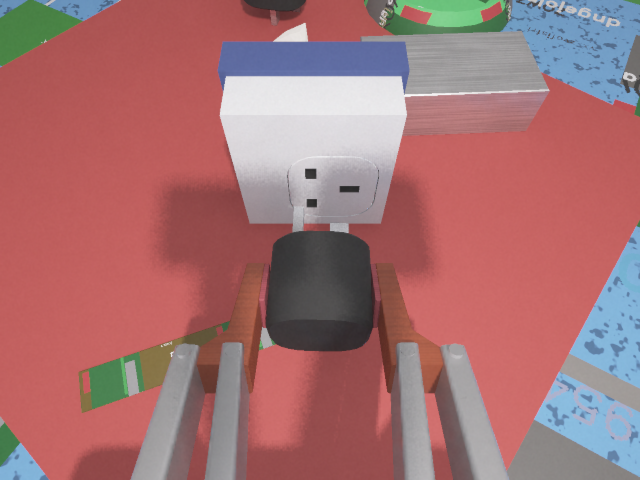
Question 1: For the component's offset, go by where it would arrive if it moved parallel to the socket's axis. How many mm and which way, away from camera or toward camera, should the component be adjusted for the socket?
5.3 mm toward the camera.
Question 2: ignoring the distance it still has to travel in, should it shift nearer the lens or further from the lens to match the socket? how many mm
nearer the lens, 5.3 mm
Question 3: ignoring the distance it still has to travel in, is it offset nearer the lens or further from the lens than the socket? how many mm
further from the lens, 5.3 mm
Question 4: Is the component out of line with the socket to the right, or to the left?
left
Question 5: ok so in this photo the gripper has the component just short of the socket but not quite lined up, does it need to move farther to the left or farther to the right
farther to the right
